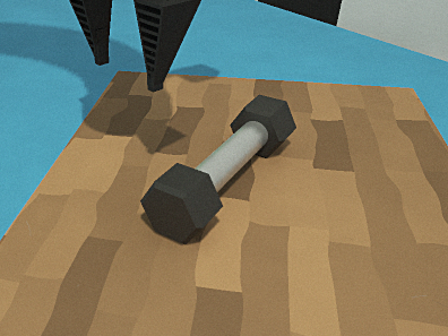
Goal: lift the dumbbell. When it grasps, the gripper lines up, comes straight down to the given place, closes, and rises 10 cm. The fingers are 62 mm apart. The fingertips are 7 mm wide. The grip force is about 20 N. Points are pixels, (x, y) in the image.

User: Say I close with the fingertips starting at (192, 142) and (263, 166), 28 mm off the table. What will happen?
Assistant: It slips out of the fingers as they lift.
